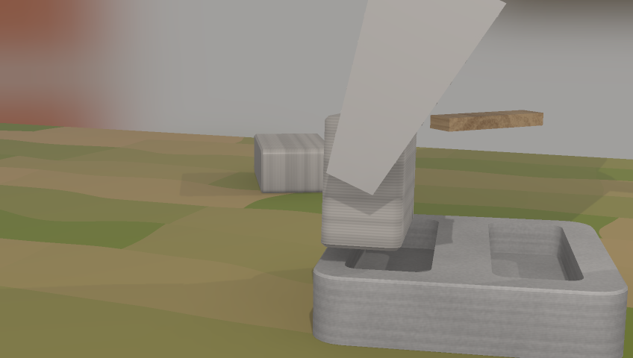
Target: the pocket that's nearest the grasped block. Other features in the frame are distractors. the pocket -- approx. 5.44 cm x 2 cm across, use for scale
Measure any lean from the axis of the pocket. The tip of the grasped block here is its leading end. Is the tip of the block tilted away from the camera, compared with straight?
No

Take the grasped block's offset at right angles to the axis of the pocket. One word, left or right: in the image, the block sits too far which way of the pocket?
left

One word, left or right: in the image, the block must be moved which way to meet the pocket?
right

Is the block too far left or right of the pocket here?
left
